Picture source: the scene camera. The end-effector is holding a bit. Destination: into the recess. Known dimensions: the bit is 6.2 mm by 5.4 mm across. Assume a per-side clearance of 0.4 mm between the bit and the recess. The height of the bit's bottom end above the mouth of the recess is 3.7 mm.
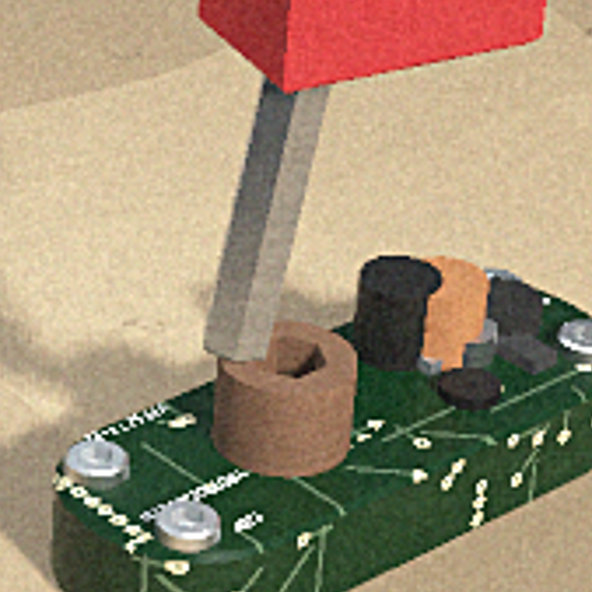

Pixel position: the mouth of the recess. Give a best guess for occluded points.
(288, 356)
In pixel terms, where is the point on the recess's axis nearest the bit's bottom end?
(291, 320)
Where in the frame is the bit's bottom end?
(233, 348)
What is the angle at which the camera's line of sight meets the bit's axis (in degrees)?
64.0°
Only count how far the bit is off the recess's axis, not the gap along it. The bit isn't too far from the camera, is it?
No, it isn't.
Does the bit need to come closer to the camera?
No.
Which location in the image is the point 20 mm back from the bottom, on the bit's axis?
(283, 133)
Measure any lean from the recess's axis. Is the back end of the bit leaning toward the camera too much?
No
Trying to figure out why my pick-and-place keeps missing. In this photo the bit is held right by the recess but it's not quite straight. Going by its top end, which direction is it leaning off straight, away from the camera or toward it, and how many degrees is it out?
Away from the camera, 5.1°
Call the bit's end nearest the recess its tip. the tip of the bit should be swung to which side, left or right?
right
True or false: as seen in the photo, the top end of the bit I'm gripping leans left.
False
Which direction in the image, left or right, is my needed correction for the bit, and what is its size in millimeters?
Right, 5 mm
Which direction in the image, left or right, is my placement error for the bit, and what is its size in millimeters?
Left, 5 mm
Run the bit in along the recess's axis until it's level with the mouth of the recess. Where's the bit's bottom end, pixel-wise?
(230, 385)
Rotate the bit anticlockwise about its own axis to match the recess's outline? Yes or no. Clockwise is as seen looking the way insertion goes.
Yes
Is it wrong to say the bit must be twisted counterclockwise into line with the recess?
No
